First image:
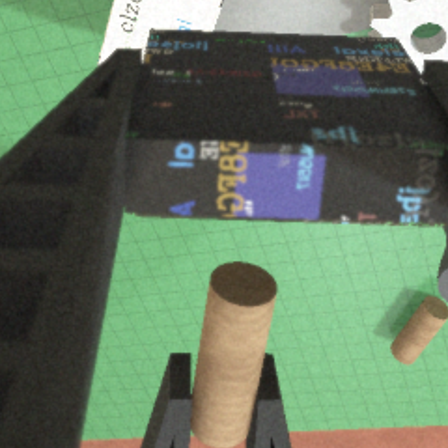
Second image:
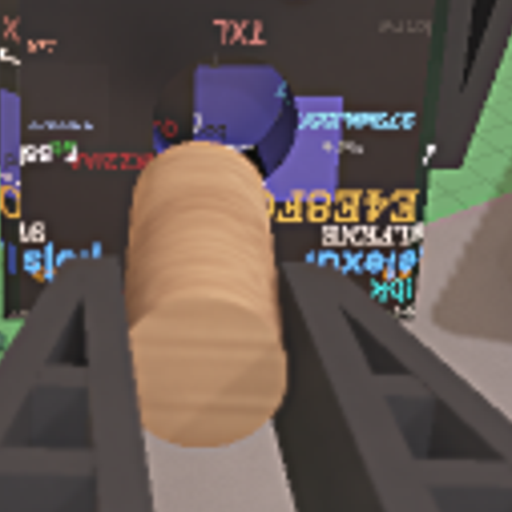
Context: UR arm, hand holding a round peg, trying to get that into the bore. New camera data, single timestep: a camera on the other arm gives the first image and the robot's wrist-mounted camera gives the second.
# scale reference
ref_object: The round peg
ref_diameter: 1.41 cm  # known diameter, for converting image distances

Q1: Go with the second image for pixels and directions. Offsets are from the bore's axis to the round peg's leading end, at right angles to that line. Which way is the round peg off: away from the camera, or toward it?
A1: toward
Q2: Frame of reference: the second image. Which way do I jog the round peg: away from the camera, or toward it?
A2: away
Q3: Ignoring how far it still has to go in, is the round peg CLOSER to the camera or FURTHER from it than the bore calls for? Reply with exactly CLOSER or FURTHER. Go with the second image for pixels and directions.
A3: CLOSER
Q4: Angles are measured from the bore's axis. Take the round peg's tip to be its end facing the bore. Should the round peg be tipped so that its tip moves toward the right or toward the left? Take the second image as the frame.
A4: Its tip should move toward the left.
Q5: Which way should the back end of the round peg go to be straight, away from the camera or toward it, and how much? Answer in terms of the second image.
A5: Away from the camera, 2 degrees.
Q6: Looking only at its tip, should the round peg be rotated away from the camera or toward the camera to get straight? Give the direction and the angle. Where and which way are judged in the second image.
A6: Toward the camera, 2°
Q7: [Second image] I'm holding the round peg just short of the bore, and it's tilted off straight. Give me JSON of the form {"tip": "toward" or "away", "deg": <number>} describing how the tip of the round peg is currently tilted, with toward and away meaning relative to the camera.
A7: {"tip": "away", "deg": 2}
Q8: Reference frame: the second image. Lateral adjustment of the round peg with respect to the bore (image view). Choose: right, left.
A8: Right
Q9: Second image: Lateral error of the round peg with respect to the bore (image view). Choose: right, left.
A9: Left
